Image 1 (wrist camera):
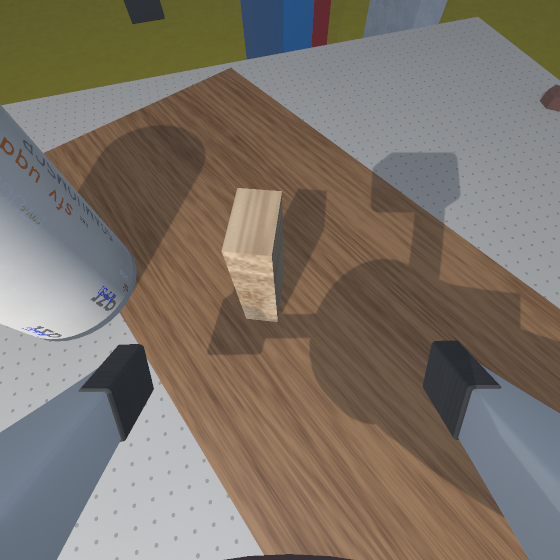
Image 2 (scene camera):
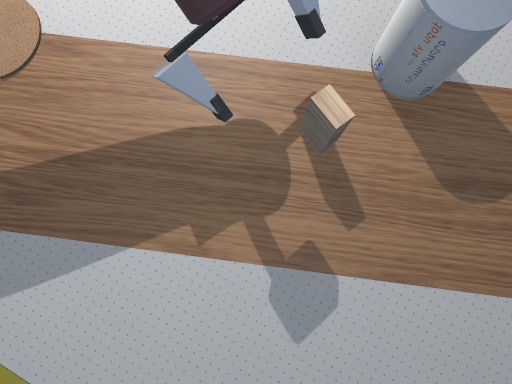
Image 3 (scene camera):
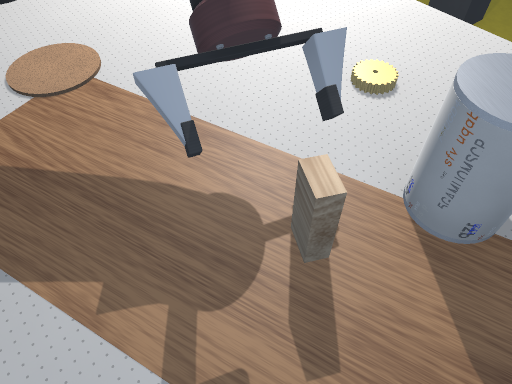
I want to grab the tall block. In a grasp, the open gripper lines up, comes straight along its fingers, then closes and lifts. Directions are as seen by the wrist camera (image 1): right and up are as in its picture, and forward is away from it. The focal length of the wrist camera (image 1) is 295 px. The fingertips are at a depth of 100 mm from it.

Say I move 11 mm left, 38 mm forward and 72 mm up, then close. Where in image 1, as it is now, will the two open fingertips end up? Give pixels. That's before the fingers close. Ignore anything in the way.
(161, 191) and (362, 187)

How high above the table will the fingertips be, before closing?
63 mm

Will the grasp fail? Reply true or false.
false
